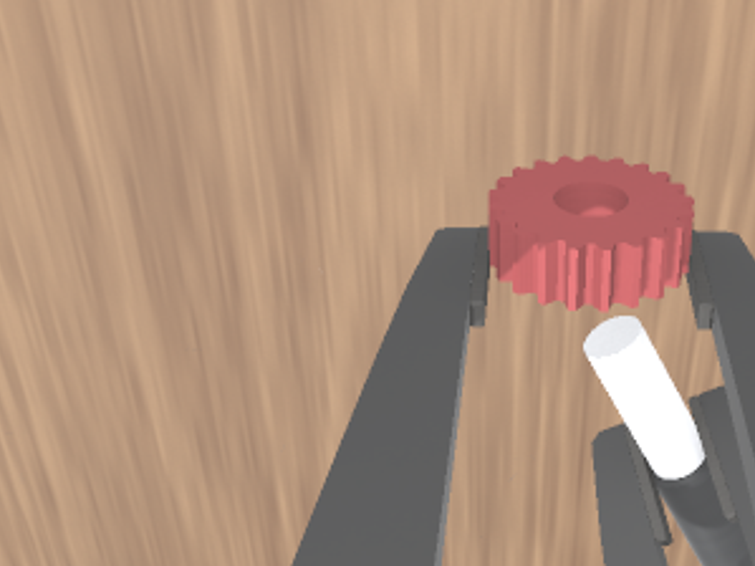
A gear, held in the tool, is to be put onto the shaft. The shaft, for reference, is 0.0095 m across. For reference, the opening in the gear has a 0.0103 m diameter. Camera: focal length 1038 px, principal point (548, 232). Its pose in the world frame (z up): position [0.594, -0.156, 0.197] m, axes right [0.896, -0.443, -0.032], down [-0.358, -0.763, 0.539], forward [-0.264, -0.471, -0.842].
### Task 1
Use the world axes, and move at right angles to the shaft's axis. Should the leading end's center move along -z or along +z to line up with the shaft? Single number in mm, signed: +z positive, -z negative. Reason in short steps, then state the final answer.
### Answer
Move right ≈ -2.7 mm, along [0.96, -0.01, -0.28]
Move to the far side ≈ 3.6 mm, along [-0.28, -0.04, -0.96]
z: -2.7 × -0.28 + 3.6 × -0.96 = -2.7 mm
Answer: -2.7
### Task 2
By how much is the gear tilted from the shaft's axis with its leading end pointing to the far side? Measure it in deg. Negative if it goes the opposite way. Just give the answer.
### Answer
+7
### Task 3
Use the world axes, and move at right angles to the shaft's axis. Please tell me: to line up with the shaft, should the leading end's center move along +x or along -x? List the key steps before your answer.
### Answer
Move right ≈ -2.7 mm, along [0.96, -0.01, -0.28]
Move to the far side ≈ 3.6 mm, along [-0.28, -0.04, -0.96]
x: -2.7 × 0.96 + 3.6 × -0.28 = -3.6 mm
Answer: -x
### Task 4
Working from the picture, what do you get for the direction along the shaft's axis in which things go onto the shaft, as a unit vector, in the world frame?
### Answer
[0.00, -1.00, 0.04]
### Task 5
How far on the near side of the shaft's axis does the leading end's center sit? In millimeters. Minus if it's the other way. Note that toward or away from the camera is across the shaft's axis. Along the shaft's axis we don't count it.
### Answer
+3.6
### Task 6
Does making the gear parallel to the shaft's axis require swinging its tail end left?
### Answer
Yes
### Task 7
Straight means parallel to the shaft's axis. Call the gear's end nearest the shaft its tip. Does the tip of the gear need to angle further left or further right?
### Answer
Further right
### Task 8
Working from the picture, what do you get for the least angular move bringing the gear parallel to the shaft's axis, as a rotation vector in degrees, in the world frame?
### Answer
[1, 1, 27]
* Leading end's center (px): (588, 256)
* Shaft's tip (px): (612, 336)
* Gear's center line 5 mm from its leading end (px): (589, 225)
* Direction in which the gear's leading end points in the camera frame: [-0.02, 0.87, 0.49]
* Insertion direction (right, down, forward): [0.44, 0.78, 0.44]
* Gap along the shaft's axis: 15.7 mm
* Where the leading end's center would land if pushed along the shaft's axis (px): (634, 339)
